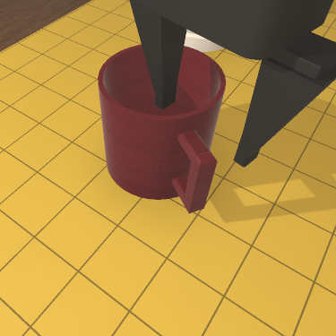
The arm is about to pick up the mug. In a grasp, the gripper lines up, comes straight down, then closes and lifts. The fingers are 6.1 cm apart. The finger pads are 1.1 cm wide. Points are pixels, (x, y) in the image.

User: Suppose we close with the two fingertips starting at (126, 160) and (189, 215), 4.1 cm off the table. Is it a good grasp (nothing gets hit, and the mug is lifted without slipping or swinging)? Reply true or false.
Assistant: false
